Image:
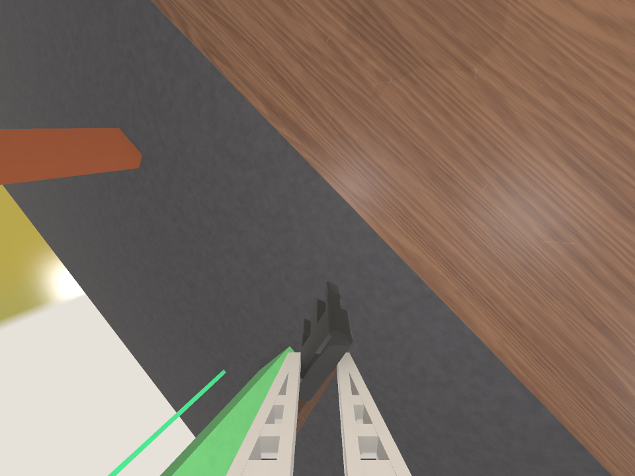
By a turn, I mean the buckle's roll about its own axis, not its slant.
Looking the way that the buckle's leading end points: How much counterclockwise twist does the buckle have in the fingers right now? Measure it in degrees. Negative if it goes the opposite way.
-27.6
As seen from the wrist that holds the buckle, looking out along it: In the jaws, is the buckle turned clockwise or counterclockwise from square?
clockwise
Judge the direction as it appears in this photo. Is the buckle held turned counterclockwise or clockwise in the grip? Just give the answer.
clockwise
